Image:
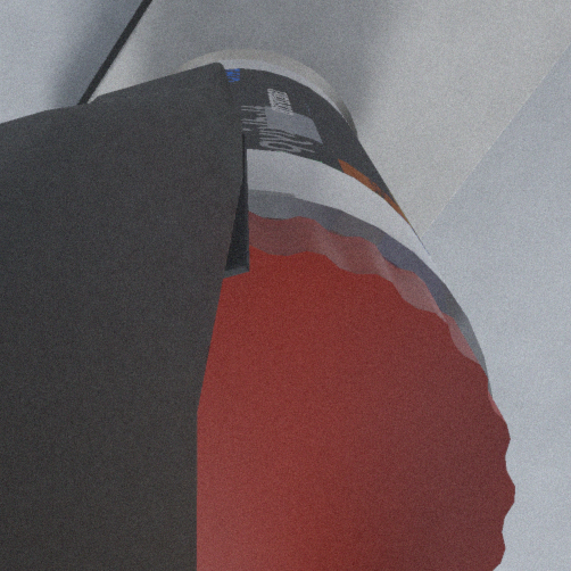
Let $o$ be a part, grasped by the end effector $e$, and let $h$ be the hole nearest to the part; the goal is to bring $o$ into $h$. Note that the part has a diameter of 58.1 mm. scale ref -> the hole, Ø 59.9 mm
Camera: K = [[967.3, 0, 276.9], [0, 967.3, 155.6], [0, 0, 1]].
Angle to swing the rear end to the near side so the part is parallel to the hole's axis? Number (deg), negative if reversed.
-5
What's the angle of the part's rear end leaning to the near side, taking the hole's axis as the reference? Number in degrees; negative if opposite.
+5
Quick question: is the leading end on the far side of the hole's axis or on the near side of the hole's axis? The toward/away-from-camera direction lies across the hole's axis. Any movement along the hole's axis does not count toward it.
near side
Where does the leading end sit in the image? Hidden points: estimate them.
[239, 178]
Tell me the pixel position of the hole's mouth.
[243, 164]
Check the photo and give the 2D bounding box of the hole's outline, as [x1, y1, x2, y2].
[126, 48, 360, 271]
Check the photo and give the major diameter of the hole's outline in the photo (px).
235
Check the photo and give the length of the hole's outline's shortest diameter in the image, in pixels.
221
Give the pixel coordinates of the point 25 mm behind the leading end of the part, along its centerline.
[240, 207]
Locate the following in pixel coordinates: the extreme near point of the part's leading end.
[238, 66]
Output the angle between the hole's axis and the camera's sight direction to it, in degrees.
19
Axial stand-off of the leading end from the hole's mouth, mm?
14.5 mm
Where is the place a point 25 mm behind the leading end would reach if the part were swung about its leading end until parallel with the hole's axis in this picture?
[239, 217]
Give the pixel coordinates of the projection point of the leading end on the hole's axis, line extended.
[243, 183]
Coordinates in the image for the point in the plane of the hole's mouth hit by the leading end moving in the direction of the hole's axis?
[239, 159]
